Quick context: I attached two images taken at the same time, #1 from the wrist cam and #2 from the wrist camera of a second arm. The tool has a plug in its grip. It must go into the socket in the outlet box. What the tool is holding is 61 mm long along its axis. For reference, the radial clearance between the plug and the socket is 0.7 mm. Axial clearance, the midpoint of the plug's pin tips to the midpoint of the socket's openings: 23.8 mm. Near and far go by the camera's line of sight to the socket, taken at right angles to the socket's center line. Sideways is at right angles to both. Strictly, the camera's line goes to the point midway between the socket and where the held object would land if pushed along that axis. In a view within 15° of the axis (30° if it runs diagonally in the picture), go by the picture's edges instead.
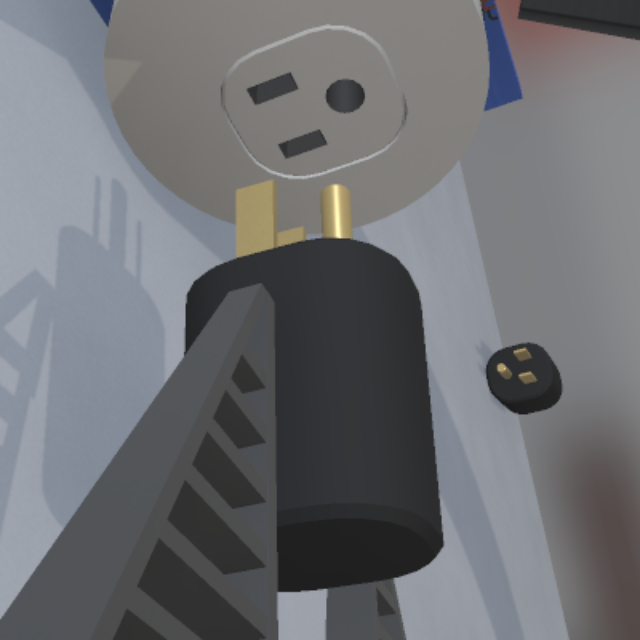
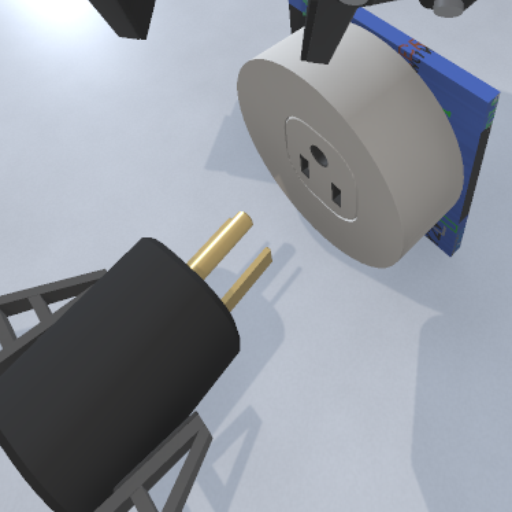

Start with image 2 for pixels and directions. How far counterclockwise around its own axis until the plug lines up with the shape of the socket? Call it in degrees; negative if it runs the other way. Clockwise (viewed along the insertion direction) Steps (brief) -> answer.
Across its tip, its midline runs from (229, 212) to (270, 245)
Matched to the socket, that would run from (229, 213) to (270, 244)
So it's rolled about 2° clockwise
Answer: +2
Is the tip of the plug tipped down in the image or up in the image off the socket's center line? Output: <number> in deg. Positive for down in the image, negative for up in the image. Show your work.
Tip at (249, 228)
50 mm back along its center line: (82, 415)
If it were straight, that would be at (59, 381)
The difference has a component of 40.7 px down in the image
At about 5.1 px/mm, that's 40.7 / 5.1 = 8.0 mm
Its rear end leans asin(8.0 / 50) = 9° that way, so its tip points up in the image
Answer: -9
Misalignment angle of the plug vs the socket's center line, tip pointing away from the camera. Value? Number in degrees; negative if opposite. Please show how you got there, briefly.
If it were straight, the plug would be seen about 76° from end-on
It's seen about 74° from end-on
Its rear end leans 76 - 74 = 2° toward the camera, so its tip points away from the camera
Answer: +2
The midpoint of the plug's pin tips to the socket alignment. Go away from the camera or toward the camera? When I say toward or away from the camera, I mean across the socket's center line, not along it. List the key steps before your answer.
Image 2: tip at (249, 228), socket at (319, 169)
Image 1: tip at (301, 201), socket at (314, 107)
Let g be the gap along the axis, d the offset away from image 2's camera, and s the offset downward in image 2
s ≈ 0.6 mm
In image 2 it looks 22.8 mm out along the axis: 0.93 g + 0.38 d = 22.8
In image 1 it looks -2.0 mm across the axis (right is positive): -1.0 d - 0.07 s = -2.0
Solving: g = 23.7 mm, d = 2.0 mm
Answer: toward
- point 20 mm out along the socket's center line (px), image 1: (313, 183)
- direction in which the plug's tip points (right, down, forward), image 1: [-0.03, -0.90, 0.43]
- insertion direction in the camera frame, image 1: [0.00, -0.82, 0.58]
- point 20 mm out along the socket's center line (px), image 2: (261, 215)
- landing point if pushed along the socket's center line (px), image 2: (318, 173)
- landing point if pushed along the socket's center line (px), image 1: (302, 109)
